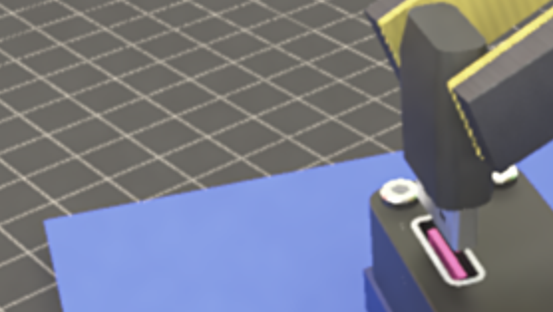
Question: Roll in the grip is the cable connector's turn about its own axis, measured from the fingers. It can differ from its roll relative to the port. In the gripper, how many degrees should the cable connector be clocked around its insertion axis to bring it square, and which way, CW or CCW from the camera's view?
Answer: 7° CCW
